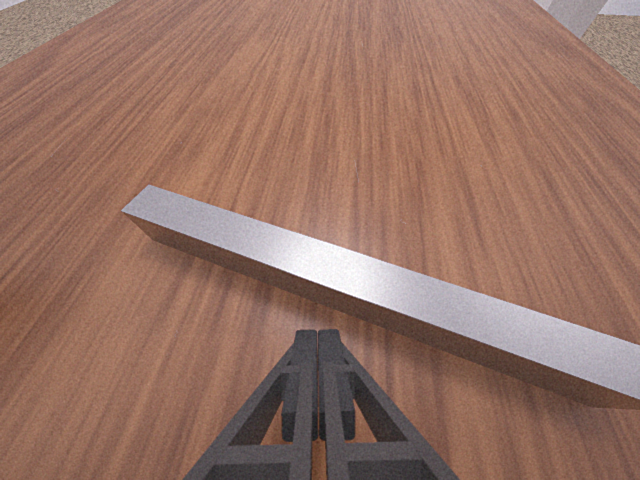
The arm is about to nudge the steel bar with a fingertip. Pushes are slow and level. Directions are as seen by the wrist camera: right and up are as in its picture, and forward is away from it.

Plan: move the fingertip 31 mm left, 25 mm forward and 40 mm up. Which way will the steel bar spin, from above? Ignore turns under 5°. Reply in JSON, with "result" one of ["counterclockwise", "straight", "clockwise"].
{"result": "clockwise"}

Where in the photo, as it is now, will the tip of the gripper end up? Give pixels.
(257, 240)

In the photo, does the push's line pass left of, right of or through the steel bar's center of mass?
Left of it

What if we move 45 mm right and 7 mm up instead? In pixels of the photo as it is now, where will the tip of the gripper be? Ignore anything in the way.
(430, 322)
